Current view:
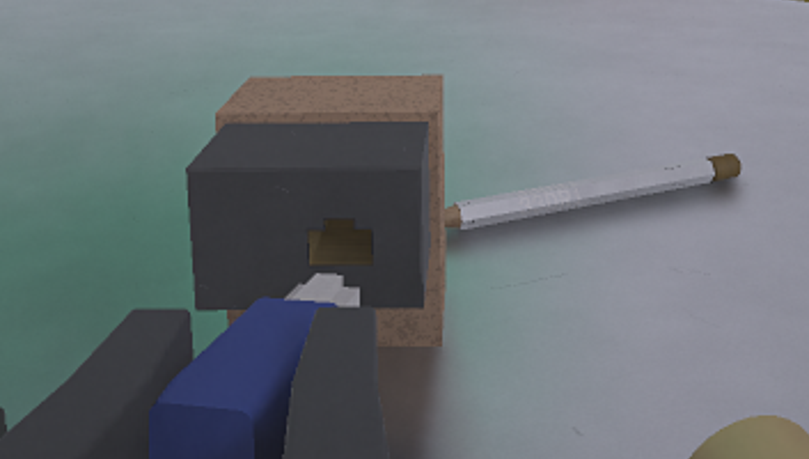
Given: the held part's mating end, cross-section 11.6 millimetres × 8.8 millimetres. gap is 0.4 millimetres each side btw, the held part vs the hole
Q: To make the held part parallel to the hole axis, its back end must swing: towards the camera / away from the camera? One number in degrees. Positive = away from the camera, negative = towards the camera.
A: 2
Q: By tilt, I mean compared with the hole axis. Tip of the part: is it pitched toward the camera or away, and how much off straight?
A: Away, 2°
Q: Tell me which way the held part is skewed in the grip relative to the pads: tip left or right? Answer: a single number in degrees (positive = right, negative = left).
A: 11
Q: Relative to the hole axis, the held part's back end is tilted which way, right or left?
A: Left
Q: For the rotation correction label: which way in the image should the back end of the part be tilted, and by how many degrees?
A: Right, 12°
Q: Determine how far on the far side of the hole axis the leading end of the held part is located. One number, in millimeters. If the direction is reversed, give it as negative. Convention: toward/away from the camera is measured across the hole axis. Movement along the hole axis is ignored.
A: 5
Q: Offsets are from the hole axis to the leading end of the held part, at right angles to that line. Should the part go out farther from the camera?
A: No
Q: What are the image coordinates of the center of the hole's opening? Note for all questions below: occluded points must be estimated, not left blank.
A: (340, 247)
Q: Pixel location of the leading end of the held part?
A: (329, 303)
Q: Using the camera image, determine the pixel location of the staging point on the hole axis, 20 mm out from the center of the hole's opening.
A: (323, 297)
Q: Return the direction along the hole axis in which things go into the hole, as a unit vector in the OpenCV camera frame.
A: [-0.01, -0.18, 0.98]
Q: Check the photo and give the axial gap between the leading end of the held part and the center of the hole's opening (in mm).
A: 13 mm
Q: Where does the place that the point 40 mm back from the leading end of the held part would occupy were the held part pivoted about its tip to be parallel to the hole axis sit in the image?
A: (285, 445)
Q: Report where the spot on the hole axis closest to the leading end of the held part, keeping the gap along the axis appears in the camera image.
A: (330, 278)
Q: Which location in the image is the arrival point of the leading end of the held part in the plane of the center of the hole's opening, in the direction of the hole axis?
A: (340, 270)
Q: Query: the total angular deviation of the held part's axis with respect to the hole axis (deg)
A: 12°
